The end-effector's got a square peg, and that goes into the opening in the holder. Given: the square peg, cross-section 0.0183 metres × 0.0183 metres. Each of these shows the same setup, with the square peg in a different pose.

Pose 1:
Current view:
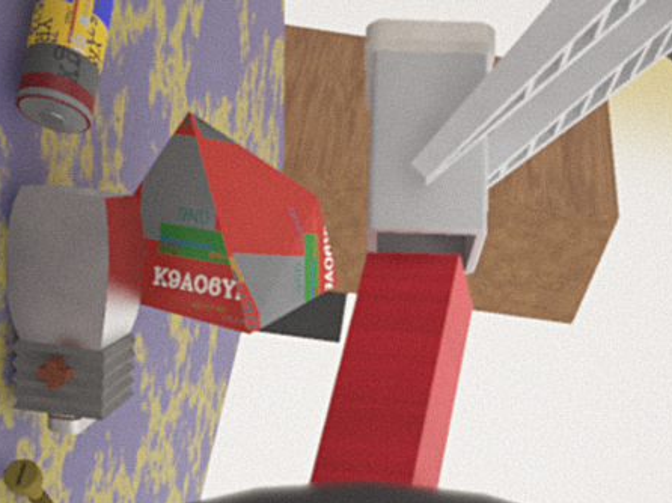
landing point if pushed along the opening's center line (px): (422, 259)
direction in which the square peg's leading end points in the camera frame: [0.21, -0.91, 0.35]

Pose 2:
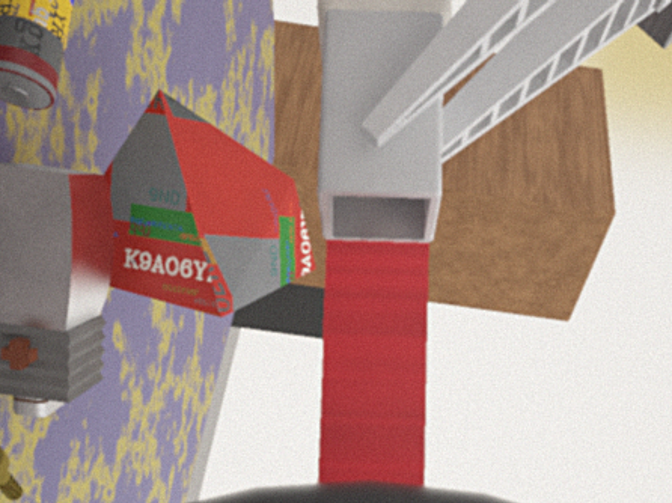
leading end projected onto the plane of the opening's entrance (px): (378, 219)
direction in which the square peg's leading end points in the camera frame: [0.03, -0.99, 0.15]

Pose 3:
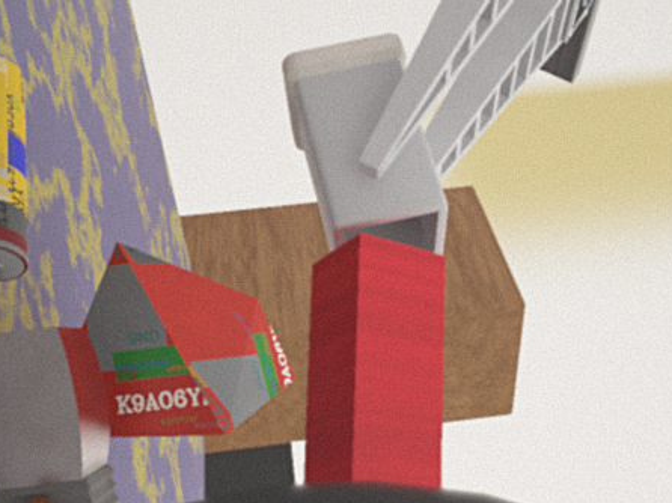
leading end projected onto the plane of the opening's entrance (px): (369, 234)
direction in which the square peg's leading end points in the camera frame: [0.03, -0.99, 0.15]

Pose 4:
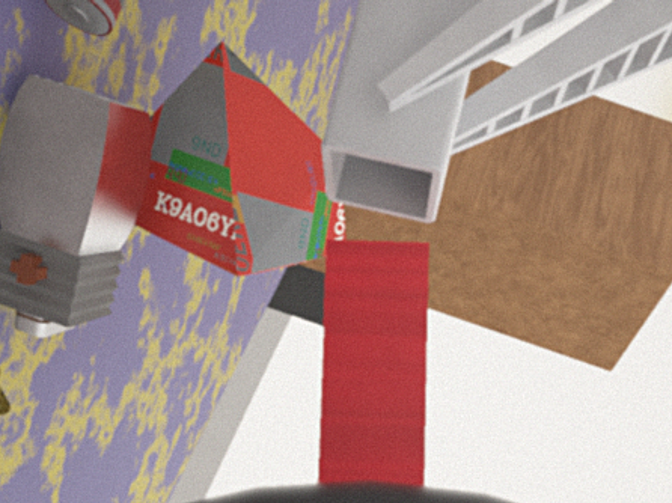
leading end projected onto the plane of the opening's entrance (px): (392, 197)
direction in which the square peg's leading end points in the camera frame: [0.03, -0.99, 0.15]

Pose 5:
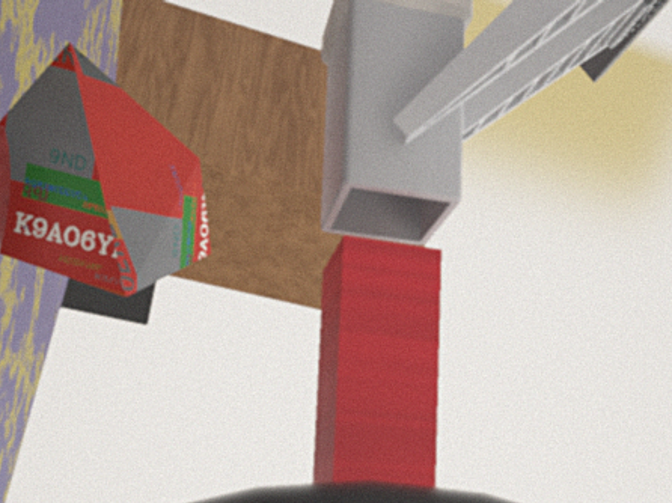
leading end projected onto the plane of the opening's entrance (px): (381, 220)
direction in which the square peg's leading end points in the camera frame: [0.04, -0.99, 0.15]

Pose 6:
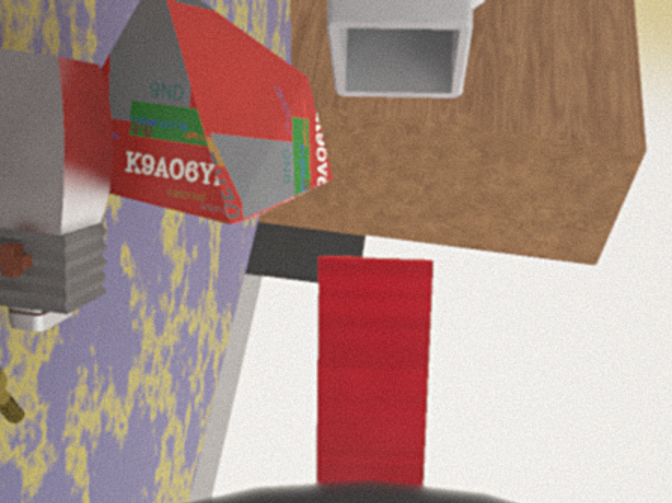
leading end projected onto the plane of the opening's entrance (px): (382, 83)
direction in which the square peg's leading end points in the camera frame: [0.03, -0.97, -0.24]

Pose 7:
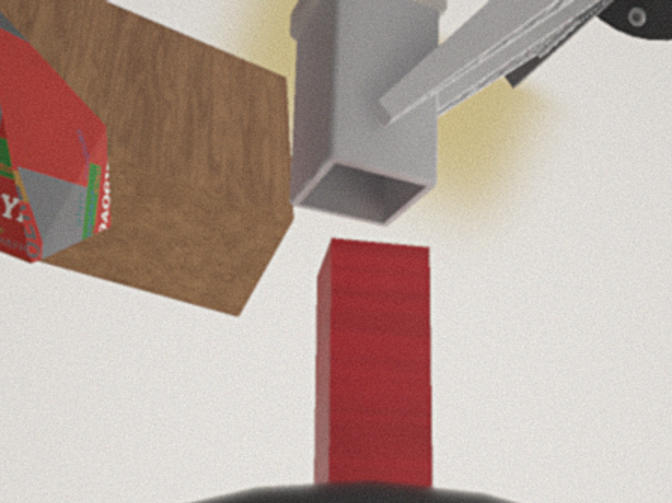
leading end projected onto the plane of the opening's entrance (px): (372, 198)
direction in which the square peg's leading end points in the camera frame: [0.00, -0.98, 0.19]

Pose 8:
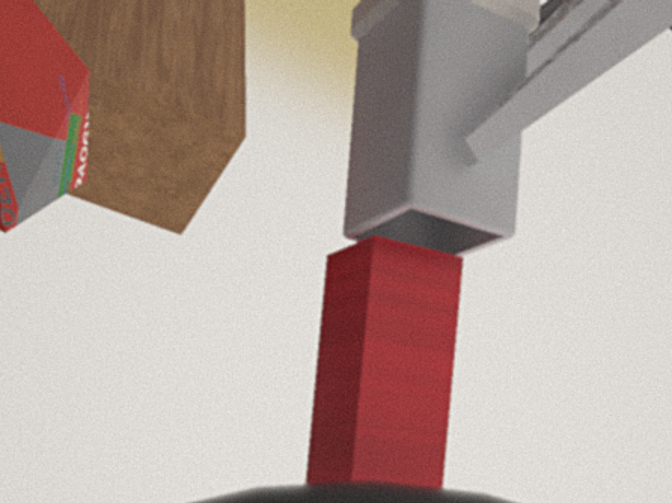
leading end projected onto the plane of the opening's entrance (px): (393, 252)
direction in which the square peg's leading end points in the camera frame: [0.09, -1.00, 0.02]
